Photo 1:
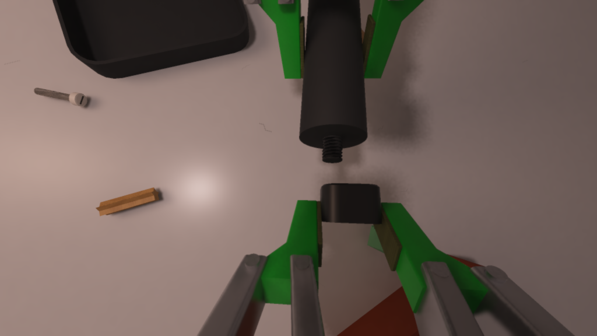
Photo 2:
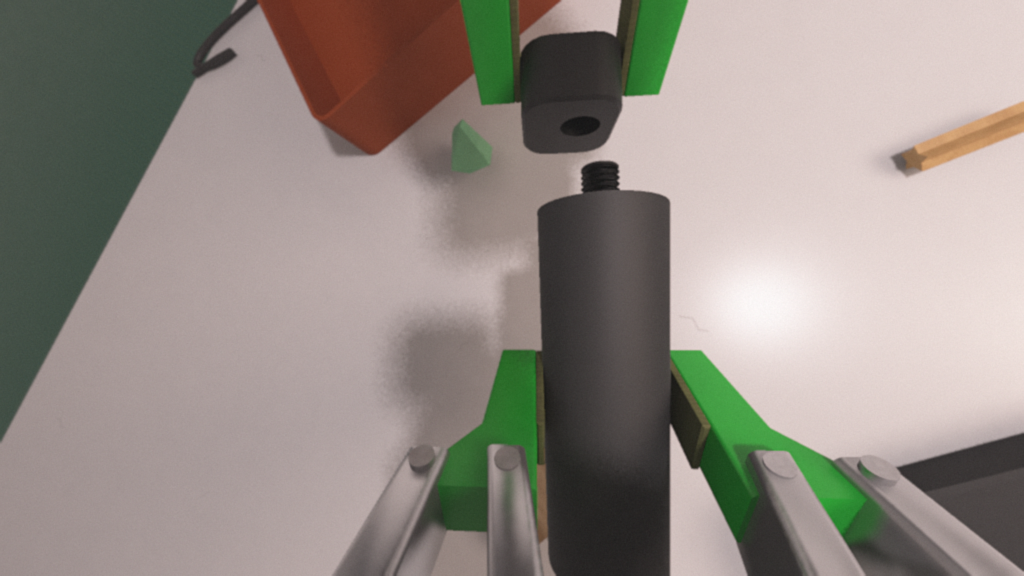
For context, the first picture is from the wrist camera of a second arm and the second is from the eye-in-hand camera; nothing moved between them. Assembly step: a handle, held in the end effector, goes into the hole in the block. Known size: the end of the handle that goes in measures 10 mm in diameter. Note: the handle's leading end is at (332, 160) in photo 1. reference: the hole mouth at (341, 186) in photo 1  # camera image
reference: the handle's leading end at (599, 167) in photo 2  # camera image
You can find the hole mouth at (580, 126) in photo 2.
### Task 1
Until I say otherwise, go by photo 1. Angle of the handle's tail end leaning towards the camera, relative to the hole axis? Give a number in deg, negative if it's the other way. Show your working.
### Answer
Leading end at (332, 160)
50 mm back along its center line: (332, 70)
If it were straight, that would be at (331, 70)
The difference has a component of 0.4 px farther from the camera
At about 1.29 px/mm, that's 0.4 / 1.29 = 0.3 mm
Its tail end leans asin(0.3 / 50) = 0° that way
Answer: 0
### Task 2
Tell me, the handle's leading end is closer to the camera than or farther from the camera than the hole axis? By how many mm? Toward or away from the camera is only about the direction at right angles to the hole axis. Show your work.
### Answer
Photo 1: leading end at (332, 160), hole at (341, 186)
Photo 2: leading end at (599, 167), hole at (580, 126)
Let g be the gap along the axis, d the offset away from photo 1's camera, and s the offset to the right in photo 1
s ≈ -4.2 mm
In photo 1 it looks 12.4 mm out along the axis: 0.99 g - 0.13 d = 12.4
In photo 2 it looks 10.2 mm out along the axis: 0.89 g + 0.44 d - 0.12 s = 10.2
Solving: g = 12.2 mm, d = -2.6 mm
Answer: 2.6 mm closer
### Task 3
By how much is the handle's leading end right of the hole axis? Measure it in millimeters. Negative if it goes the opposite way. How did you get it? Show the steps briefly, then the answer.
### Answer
Leading end at (332, 160), hole at (341, 186)
Gap along the axis ≈ 12.2 mm
Pushed straight in, it lands at (332, 186)
Its miss has a component of 9.1 px left
Scale that way ≈ 2.16 px/mm
Offset = 9.1 / 2.16 = 4.2 mm
Answer: -4.2
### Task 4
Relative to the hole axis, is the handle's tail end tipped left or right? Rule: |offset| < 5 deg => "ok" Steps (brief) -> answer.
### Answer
Leading end at (332, 160)
50 mm back along its center line: (332, 70)
If it were straight, that would be at (331, 70)
The difference has a component of 1.0 px right
At about 1.9 px/mm, that's 1.0 / 1.9 = 0.5 mm
Its tail end leans asin(0.5 / 50) = 1° that way, so its leading end points left
Answer: ok
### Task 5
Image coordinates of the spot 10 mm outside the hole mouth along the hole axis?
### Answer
(341, 166)
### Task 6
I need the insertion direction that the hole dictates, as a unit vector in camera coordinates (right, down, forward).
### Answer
[-0.03, 0.98, -0.22]
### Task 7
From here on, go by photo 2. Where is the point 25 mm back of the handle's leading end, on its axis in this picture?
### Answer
(601, 262)
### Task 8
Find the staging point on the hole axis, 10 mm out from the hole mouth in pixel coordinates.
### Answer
(581, 163)
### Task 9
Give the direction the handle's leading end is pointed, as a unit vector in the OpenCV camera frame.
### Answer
[-0.01, -1.00, 0.03]
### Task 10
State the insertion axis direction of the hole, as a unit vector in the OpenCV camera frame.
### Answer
[-0.02, -1.00, 0.04]
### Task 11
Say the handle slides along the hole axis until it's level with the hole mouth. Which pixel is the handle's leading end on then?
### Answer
(598, 121)
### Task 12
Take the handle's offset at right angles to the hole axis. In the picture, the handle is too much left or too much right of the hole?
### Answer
Too much right
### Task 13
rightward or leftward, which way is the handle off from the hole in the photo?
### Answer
rightward
